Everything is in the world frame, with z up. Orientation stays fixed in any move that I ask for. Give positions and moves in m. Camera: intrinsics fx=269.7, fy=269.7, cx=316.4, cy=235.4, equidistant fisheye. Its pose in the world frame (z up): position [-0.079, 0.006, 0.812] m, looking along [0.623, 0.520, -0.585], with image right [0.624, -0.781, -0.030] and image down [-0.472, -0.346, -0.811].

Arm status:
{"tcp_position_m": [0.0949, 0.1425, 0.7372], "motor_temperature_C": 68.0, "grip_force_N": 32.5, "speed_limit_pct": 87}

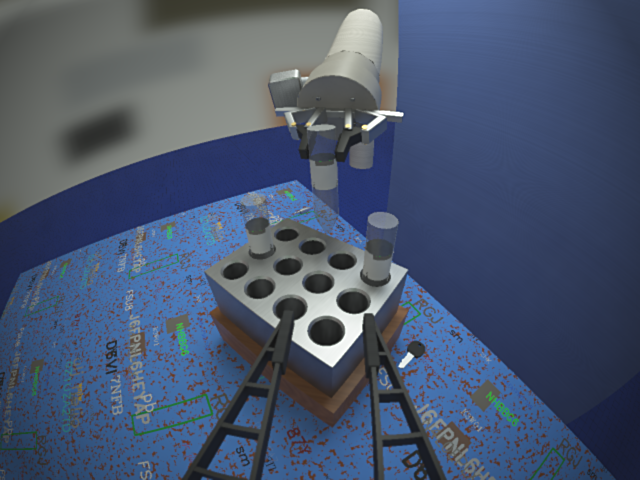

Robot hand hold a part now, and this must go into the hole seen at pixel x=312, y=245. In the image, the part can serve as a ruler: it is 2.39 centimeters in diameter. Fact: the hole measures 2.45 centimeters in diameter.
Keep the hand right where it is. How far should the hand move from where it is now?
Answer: [0.0000, 0.0000, 0.0000]

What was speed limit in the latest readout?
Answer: 87%
